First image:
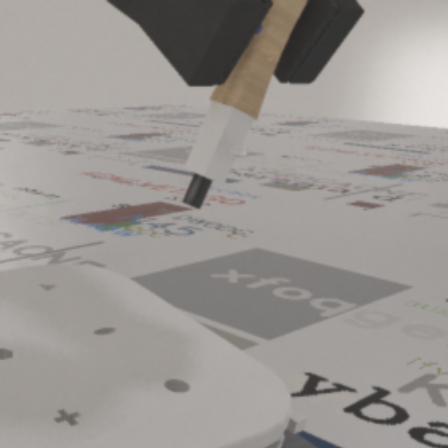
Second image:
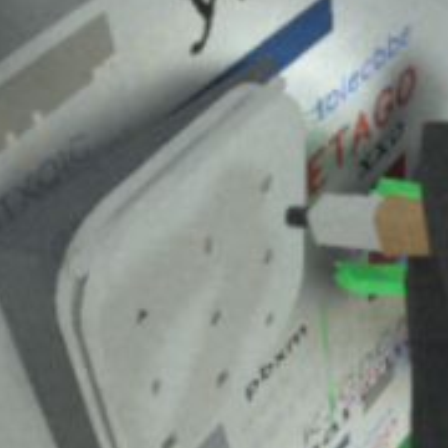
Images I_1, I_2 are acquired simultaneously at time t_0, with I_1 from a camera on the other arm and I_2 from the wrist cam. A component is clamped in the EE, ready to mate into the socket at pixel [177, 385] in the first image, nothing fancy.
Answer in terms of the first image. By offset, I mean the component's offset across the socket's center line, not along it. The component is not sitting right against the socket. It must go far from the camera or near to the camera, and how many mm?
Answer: Near to the camera, by 38.0 mm.
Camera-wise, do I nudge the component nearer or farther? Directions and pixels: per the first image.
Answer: nearer
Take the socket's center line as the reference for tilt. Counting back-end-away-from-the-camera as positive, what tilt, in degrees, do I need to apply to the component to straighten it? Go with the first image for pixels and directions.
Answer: -14 degrees
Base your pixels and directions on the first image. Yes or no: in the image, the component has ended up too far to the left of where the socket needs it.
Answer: Yes
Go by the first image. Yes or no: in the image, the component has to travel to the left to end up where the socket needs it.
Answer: No
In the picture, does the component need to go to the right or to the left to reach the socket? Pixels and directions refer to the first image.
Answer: It needs to go to the right.
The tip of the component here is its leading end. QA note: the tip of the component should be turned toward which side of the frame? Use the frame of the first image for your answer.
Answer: Right
